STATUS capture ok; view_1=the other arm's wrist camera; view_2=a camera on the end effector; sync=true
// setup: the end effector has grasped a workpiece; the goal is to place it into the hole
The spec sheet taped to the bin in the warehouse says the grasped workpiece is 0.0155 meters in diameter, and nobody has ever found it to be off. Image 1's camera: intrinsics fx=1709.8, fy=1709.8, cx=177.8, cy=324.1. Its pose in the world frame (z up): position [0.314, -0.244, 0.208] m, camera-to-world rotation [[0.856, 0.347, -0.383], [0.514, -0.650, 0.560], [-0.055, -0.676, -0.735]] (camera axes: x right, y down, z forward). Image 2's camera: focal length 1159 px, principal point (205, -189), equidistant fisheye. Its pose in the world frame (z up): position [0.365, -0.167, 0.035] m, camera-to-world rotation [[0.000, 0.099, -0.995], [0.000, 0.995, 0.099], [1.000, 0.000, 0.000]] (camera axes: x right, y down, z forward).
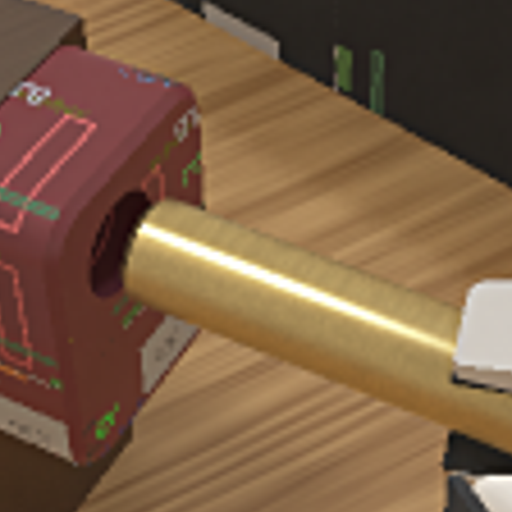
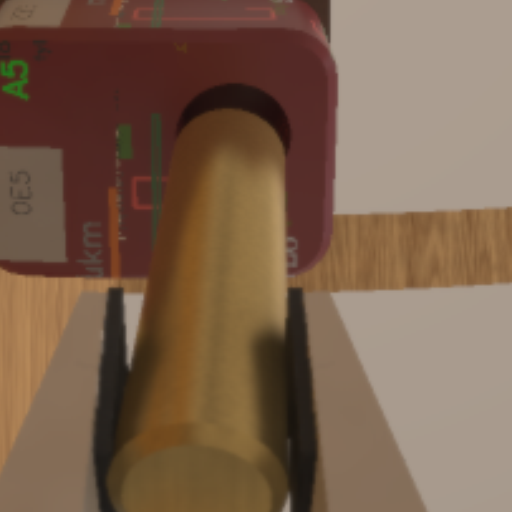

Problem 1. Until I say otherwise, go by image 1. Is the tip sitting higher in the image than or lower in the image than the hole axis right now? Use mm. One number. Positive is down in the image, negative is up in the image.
-0.9

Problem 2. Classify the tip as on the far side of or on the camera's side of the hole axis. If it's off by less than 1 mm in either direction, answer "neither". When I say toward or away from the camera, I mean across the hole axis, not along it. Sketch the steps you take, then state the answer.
Image 1: tip at (143, 246), hole at (120, 244)
Image 2: tip at (228, 155), hole at (233, 137)
Let g be the gap along the axis, d the offset away from image 1's camera, and s the offset downward in image 1
s ≈ -0.9 mm
In image 1 it looks 3.1 mm out along the axis: 0.9 g + 0.43 d = 3.1
In image 2 it looks -0.8 mm across the axis (right is positive): -0.81 d - 0.58 s = -0.8
Solving: g = 2.7 mm, d = 1.6 mm
Answer: Far side

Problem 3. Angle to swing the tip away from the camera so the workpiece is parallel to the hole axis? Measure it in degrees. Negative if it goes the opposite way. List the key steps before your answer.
If it were straight, the workpiece would be seen about 65° from end-on
It's seen about 70° from end-on
Its back end leans 70 - 65 = 5° away from the camera, so its tip points towards the camera
Answer: 5

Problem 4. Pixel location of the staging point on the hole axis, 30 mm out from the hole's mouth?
(309, 317)

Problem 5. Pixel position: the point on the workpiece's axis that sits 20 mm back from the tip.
(270, 296)

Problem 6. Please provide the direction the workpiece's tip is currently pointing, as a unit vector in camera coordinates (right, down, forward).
[-0.88, -0.36, 0.32]

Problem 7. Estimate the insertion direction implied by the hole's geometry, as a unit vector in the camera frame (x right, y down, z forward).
[-0.86, -0.35, 0.38]

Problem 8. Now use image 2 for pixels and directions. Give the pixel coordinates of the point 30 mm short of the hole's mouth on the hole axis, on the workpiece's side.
(239, 230)

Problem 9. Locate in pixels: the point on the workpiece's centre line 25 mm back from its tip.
(221, 242)

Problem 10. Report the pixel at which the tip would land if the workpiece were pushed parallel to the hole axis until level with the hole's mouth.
(228, 148)

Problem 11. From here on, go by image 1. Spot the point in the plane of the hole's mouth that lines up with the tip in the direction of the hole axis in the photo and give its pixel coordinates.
(127, 240)
